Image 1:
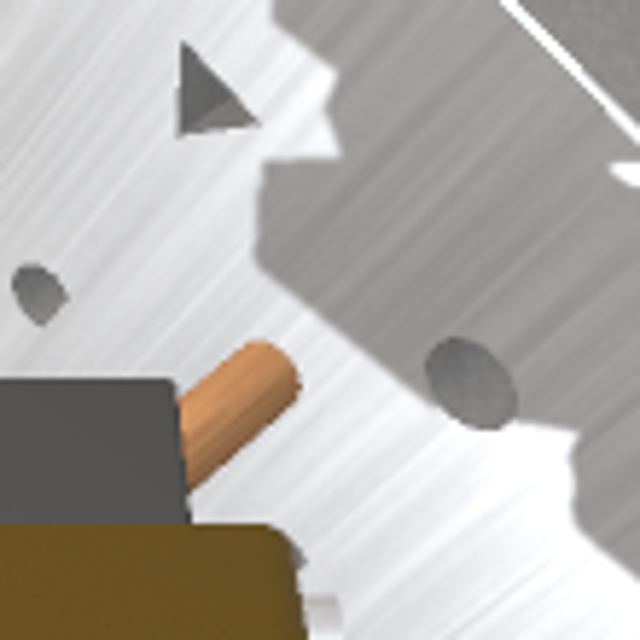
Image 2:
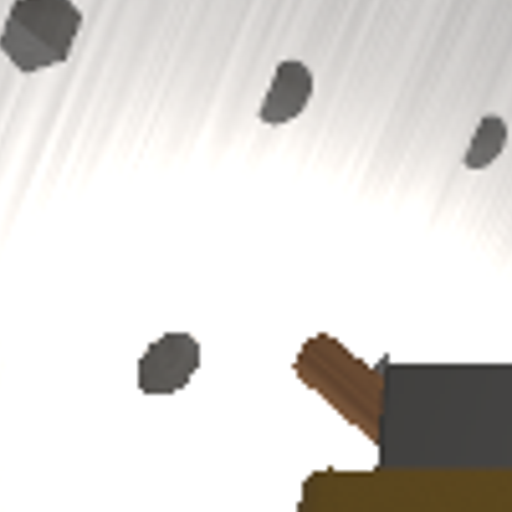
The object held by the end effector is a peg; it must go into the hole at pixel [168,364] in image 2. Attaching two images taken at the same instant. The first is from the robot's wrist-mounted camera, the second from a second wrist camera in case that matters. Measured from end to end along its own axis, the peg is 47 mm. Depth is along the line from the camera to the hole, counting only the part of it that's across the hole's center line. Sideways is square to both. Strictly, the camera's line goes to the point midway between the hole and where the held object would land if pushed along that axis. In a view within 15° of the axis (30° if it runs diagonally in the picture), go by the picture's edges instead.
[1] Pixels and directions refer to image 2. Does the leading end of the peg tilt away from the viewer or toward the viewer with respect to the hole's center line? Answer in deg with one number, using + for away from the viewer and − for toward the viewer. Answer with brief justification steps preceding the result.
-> Leading end at (316, 357)
10 mm back along its center line: (389, 419)
If it were straight, that would be at (389, 419)
The difference has a component of 0.2 px away from the viewer
At about 8.24 px/mm, that's 0.2 / 8.24 = 0.0 mm
Its back end leans asin(0.0 / 10) = 0° that way
Answer: 0
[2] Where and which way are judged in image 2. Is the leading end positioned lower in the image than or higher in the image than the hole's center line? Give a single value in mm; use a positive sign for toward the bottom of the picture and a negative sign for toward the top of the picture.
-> -8.4
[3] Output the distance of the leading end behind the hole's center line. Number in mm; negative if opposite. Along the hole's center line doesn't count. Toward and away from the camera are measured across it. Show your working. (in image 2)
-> Image 2: leading end at (316, 357), hole at (168, 364)
Image 1: leading end at (269, 374), hole at (471, 385)
Let g be the gap along the axis, d the offset away from image 2's camera, and s the offset downward in image 2
s ≈ -8.4 mm
In image 2 it looks 8.2 mm out along the axis: 0.7 g + 0.71 d + 0.03 s = 8.2
In image 1 it looks 8.3 mm out along the axis: 0.7 g - 0.32 d - 0.64 s = 8.3
Solving: g = 6.6 mm, d = 5.4 mm
Answer: 5.4
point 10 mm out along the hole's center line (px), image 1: (381, 469)
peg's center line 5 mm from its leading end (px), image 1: (221, 414)
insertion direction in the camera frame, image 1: [0.63, -0.36, 0.68]
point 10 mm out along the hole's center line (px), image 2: (234, 427)
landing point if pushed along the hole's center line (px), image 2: (271, 319)
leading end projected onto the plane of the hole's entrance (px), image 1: (329, 322)
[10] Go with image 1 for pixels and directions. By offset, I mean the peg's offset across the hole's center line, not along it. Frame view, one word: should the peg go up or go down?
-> down
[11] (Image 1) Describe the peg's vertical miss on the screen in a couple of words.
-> Too far up
